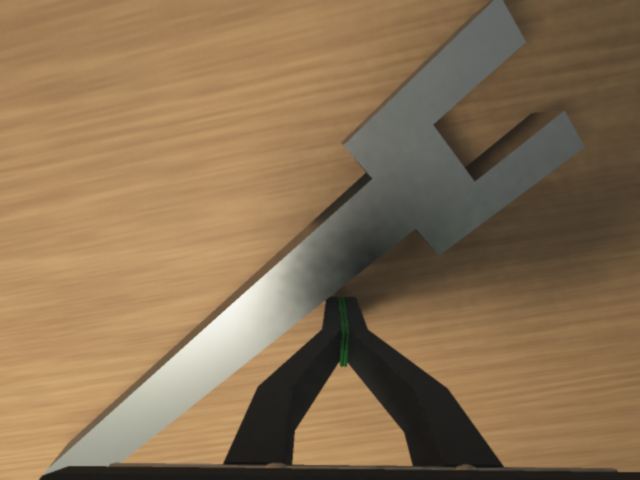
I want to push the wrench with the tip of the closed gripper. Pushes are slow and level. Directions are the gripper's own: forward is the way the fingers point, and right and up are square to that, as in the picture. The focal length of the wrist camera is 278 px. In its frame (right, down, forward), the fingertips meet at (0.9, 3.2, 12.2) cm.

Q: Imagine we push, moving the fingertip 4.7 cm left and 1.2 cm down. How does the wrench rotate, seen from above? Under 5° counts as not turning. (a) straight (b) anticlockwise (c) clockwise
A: a

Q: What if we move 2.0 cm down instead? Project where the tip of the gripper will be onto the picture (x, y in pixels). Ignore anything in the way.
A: (338, 347)
